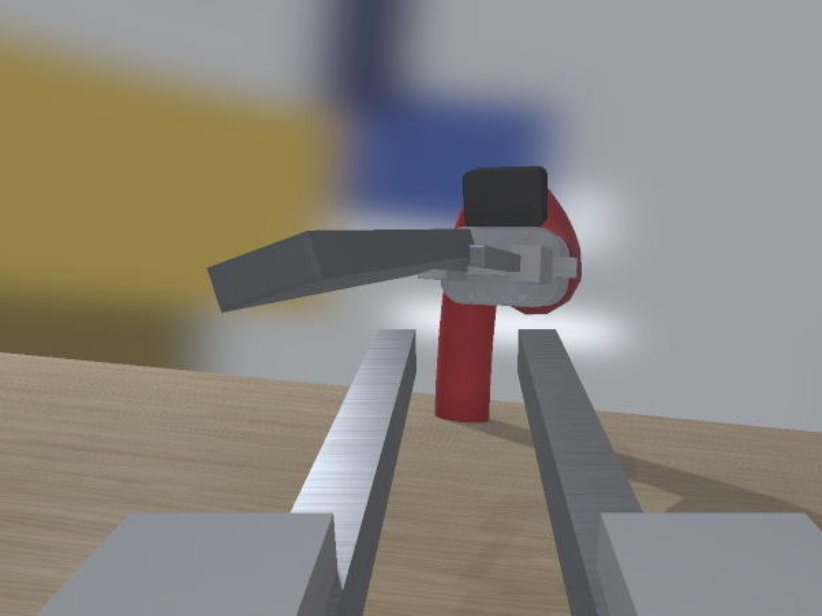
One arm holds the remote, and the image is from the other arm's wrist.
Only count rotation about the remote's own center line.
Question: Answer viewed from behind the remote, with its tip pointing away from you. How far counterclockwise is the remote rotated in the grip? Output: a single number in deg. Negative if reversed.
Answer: -18
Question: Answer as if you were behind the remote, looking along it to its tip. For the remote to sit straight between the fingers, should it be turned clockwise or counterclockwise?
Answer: counterclockwise
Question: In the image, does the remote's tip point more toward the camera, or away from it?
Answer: toward
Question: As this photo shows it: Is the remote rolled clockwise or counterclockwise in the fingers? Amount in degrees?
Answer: counterclockwise, 18°
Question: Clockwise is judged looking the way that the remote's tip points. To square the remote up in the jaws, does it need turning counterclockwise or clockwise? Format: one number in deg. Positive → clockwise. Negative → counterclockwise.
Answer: -18
